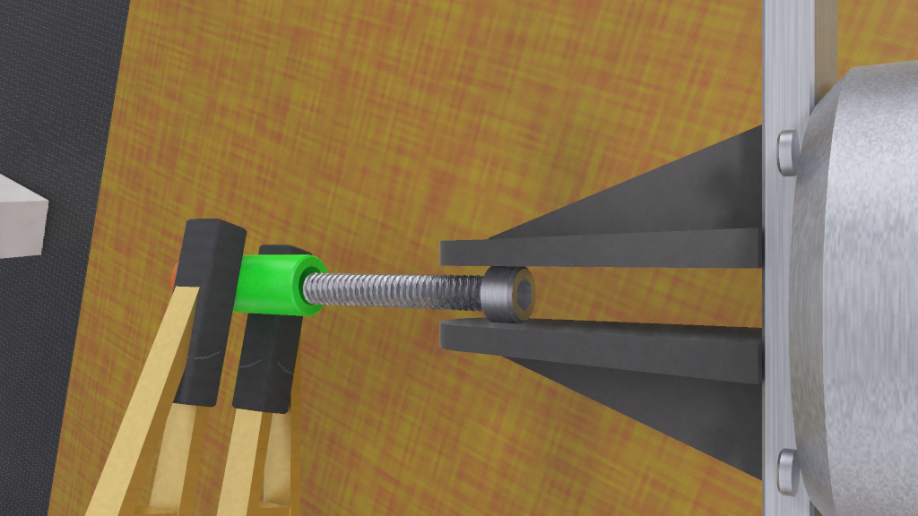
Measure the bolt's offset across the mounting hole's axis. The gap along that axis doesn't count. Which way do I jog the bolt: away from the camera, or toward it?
away
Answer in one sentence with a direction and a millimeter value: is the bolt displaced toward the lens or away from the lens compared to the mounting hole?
It is displaced 1.1 mm toward the lens.
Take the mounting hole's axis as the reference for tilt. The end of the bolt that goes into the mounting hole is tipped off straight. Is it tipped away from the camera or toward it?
away
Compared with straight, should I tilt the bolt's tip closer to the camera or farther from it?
Closer to the camera.
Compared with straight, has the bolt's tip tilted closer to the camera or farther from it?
Farther from the camera.
